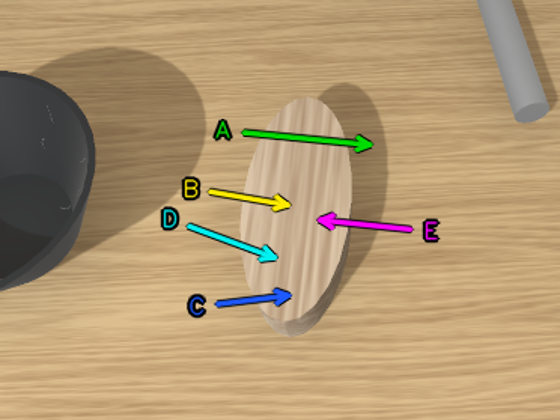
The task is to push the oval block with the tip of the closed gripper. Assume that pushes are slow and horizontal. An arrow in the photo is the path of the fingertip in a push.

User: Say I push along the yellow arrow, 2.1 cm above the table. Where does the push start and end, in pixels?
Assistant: From (210, 191) to (287, 205)

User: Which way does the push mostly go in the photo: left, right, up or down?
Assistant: right

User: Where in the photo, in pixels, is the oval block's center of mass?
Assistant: (299, 211)

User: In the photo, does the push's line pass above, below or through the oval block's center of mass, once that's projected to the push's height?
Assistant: Through it

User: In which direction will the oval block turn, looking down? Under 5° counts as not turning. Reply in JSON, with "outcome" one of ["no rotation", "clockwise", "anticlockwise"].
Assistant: {"outcome": "no rotation"}
